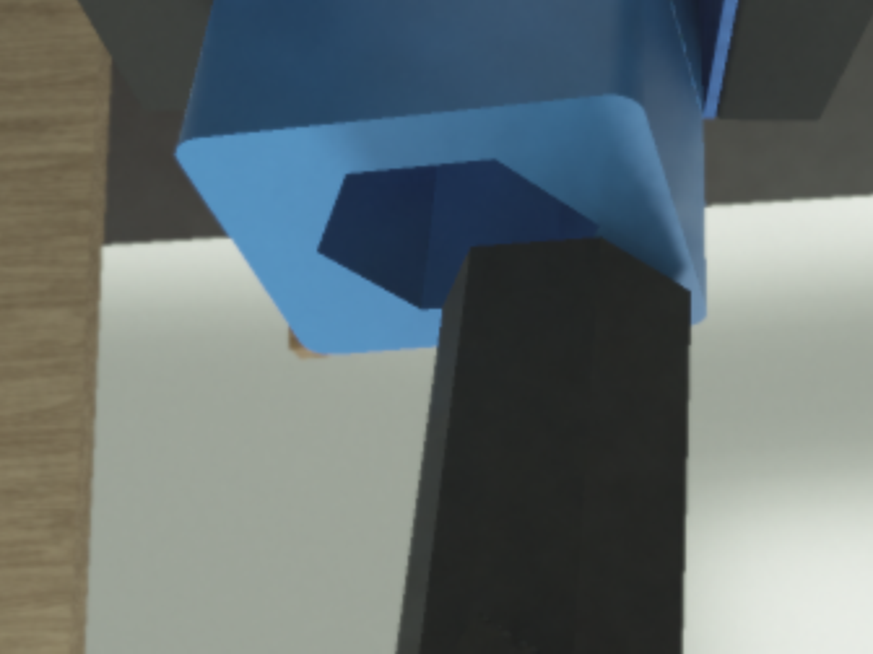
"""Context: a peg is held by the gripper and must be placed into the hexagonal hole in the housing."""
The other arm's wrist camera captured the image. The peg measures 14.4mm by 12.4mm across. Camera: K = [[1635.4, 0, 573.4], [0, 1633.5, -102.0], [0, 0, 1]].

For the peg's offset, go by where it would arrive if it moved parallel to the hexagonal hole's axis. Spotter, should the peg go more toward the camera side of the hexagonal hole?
Yes
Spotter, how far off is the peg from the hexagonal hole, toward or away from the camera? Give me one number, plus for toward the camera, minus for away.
-4.7 mm
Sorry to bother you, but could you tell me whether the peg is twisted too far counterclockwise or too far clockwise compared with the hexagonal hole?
Counterclockwise
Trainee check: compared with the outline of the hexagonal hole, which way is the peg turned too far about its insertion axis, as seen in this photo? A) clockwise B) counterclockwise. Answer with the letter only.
B
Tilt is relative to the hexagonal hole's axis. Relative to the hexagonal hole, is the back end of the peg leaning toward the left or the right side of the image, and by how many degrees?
Toward the left side, 2 degrees
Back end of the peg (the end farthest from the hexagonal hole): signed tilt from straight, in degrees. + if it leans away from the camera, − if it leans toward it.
2°
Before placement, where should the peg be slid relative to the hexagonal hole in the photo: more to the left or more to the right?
It should be slid more to the left.
